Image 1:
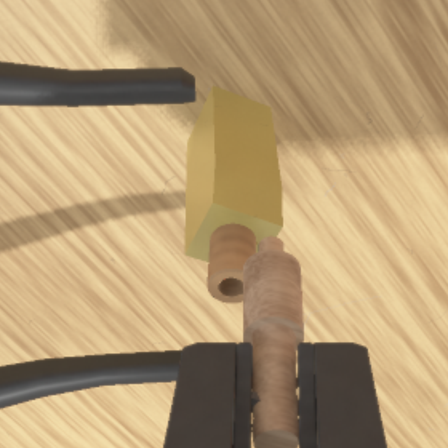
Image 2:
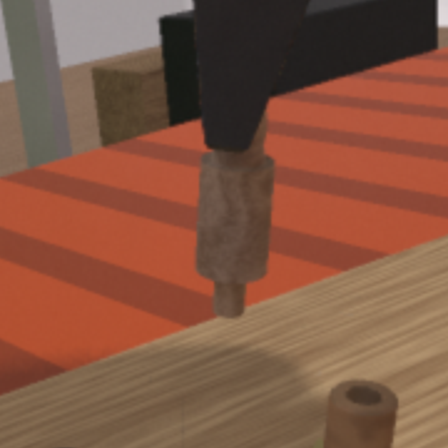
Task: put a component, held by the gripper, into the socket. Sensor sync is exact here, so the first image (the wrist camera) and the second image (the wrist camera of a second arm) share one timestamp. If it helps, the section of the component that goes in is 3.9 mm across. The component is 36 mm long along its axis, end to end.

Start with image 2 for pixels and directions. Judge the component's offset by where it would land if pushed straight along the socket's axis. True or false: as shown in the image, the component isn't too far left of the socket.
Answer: False

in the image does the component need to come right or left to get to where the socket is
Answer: right

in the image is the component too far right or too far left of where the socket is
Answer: too far left

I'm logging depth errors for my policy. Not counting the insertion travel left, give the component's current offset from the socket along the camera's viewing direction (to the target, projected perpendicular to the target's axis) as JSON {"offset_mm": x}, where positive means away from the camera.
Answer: {"offset_mm": 4}

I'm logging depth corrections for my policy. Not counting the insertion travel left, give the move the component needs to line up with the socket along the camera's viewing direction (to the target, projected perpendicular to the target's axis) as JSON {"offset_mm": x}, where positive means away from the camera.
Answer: {"offset_mm": -4}
